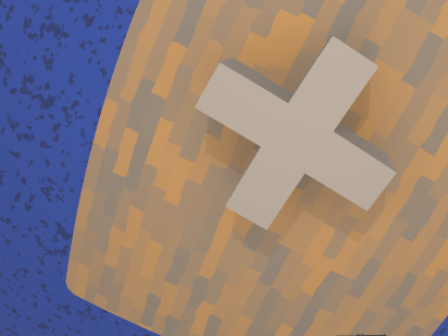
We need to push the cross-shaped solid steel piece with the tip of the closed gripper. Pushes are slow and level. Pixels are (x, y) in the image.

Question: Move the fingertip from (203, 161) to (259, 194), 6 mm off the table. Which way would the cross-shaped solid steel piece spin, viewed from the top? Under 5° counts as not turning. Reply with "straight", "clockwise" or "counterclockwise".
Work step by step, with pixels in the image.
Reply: In the image, it goes mostly right.
The center of mass is at (298, 131). Projected to the push's height, it's at (299, 127).
The push's line passes below the center of mass.
Pushing right, below the center of mass, turns it counterclockwise.
Answer: counterclockwise
